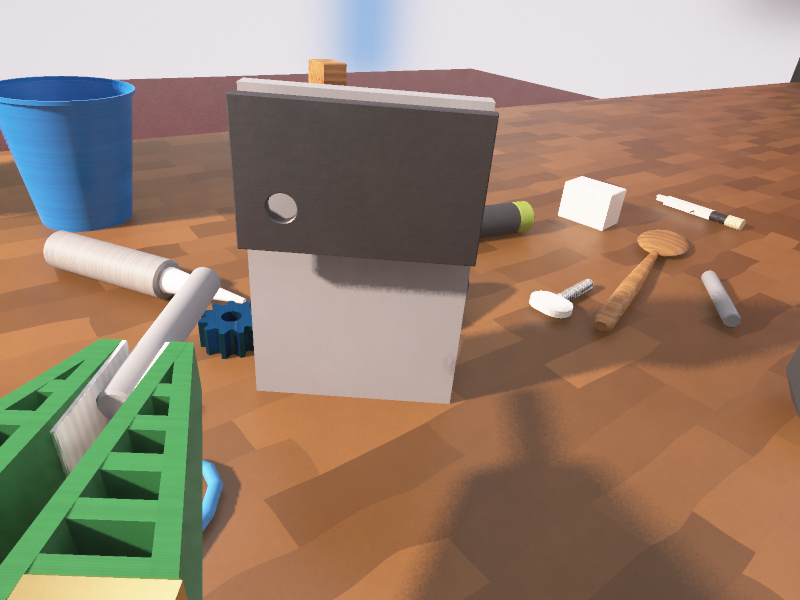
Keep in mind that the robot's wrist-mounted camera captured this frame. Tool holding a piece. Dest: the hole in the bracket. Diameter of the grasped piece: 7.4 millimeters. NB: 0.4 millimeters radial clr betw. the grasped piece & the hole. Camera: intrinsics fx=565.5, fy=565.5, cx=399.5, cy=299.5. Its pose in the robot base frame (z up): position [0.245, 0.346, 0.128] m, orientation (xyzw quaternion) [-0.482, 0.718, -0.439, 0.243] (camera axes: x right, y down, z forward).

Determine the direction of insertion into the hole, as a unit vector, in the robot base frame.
[0.90, -0.43, 0.00]
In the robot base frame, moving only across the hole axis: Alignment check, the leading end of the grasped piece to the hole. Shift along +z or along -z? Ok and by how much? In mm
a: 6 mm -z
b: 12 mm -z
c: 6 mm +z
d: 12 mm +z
d
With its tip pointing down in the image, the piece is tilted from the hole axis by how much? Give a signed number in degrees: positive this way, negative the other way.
-1
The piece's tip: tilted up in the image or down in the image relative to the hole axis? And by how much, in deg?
1° up
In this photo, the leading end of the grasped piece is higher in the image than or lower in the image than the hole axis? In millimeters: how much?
11 mm lower
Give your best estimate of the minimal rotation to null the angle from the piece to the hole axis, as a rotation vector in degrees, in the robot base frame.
[0, 1, 1]
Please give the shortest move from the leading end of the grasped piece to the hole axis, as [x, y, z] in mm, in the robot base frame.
[-6.3, -13.1, 12.1]
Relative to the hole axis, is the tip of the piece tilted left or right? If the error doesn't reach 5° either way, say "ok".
ok
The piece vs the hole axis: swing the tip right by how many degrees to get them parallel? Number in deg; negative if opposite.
-1
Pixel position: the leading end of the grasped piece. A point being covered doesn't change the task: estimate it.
(206, 279)
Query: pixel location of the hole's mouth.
(281, 208)
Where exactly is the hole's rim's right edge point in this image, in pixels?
(296, 208)
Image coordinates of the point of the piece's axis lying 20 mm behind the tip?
(175, 324)
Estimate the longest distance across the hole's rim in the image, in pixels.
32
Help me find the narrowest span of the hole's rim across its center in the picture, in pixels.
28
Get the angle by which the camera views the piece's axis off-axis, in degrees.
35
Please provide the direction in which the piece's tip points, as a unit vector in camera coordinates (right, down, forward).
[0.04, -0.51, 0.86]
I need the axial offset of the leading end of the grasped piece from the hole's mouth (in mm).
20
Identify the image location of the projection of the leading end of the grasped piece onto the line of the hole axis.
(264, 238)
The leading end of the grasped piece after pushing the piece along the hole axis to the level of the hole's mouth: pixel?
(229, 245)
